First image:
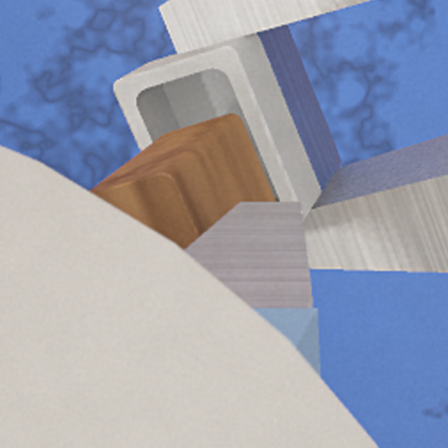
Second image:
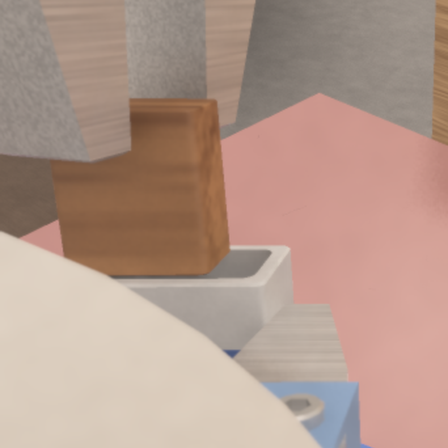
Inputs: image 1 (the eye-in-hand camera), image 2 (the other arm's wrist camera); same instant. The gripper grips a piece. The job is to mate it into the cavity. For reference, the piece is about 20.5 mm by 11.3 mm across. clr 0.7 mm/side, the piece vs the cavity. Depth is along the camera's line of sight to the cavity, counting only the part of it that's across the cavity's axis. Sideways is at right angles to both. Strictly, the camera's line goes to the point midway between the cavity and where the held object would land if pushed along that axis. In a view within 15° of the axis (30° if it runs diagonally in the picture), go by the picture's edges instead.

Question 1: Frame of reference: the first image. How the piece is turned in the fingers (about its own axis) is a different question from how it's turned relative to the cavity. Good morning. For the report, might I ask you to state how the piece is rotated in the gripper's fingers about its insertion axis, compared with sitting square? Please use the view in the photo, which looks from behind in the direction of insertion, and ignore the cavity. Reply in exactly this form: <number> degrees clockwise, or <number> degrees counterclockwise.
18 degrees counterclockwise
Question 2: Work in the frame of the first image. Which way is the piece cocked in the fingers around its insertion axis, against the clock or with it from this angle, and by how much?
Against the clock, 18°
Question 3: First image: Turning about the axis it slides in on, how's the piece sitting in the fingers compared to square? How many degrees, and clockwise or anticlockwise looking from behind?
18 degrees anticlockwise
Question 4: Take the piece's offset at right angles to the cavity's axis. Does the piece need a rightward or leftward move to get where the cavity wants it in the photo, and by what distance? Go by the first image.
Leftward, 2 mm
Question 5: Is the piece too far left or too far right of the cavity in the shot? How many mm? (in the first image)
Right, 2 mm
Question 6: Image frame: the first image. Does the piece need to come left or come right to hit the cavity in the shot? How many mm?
Left, 2 mm
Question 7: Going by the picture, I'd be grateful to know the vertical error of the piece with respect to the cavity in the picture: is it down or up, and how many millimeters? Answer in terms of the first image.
Down, 5 mm
